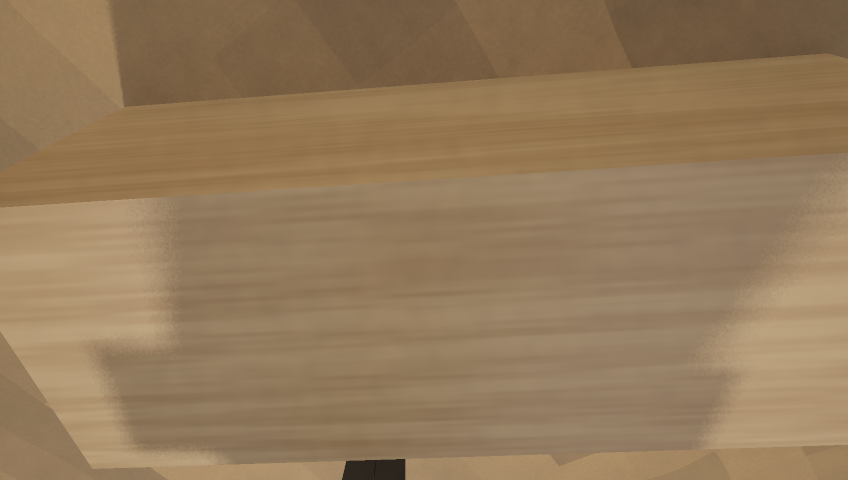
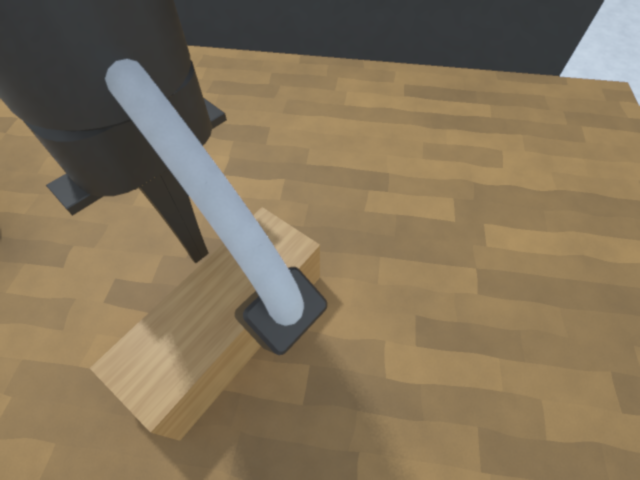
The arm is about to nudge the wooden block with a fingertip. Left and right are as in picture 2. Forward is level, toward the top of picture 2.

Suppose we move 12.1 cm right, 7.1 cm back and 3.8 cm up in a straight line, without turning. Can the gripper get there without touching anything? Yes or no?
No
